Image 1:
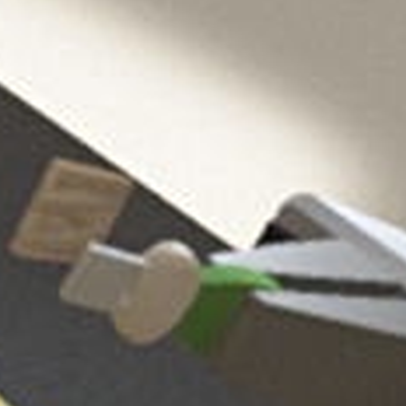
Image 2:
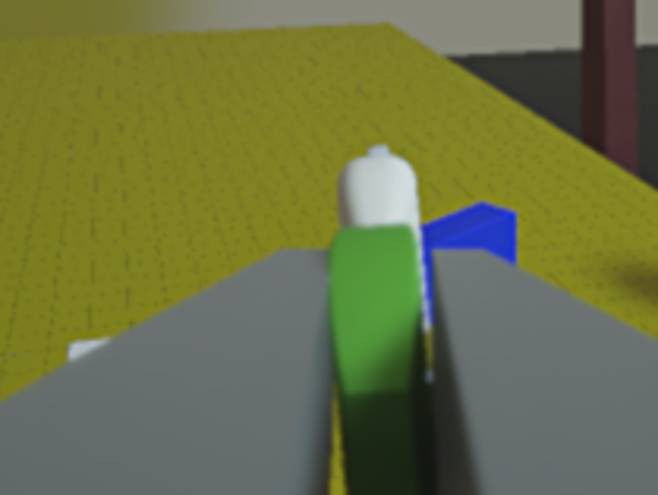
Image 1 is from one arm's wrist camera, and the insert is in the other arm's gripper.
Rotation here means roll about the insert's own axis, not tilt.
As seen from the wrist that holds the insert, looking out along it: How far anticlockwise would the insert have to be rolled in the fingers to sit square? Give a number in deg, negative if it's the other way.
-5.2
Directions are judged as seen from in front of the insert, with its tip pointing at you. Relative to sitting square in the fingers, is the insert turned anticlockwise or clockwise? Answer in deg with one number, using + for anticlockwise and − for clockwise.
-5.2
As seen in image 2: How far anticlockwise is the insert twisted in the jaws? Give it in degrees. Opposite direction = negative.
5.2
